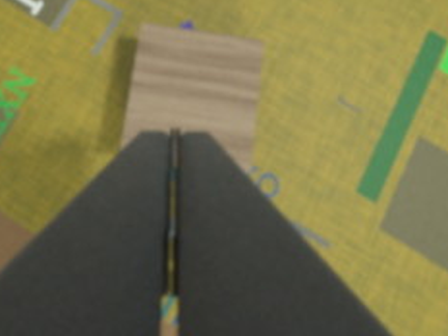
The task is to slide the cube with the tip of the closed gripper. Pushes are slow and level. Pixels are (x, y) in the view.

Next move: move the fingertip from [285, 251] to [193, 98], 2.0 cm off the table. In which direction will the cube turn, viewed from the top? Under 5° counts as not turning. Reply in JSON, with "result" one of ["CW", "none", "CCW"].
{"result": "CCW"}
